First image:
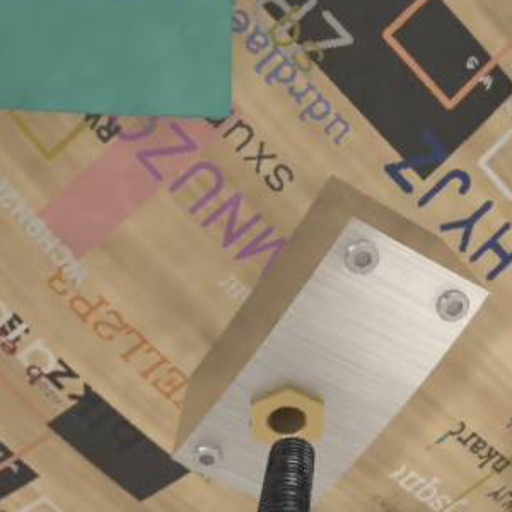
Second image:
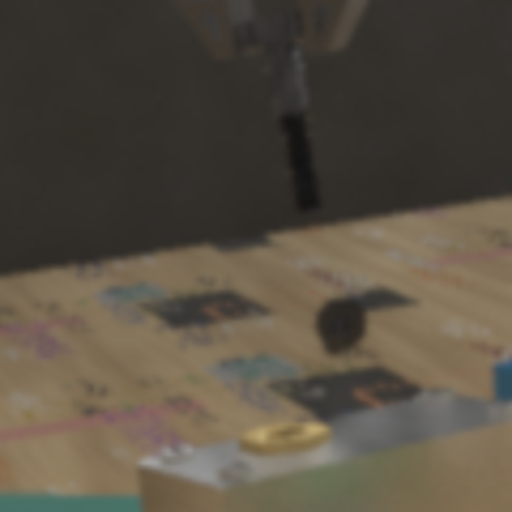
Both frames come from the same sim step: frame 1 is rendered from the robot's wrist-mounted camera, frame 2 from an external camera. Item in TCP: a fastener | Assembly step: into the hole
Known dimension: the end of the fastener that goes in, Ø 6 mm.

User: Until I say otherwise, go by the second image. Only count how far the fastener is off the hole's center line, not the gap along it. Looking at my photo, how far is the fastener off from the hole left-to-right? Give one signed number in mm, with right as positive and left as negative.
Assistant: +9.1 mm

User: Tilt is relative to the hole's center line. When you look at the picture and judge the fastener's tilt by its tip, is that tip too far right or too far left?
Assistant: The tip is too far right.

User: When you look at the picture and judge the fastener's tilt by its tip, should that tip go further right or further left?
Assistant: The tip should go further left.

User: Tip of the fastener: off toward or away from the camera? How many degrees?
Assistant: Toward, 7°

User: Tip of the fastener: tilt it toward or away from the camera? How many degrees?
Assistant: Away, 7°

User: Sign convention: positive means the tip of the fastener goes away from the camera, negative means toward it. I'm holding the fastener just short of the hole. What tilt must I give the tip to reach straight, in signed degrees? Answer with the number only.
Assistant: 7

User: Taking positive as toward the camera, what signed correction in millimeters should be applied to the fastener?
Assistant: +18.1 mm

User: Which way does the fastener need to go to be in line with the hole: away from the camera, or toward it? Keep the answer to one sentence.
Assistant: It needs to go toward the camera.

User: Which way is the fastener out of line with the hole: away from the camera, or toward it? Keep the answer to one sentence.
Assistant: It is out of line away from the camera.
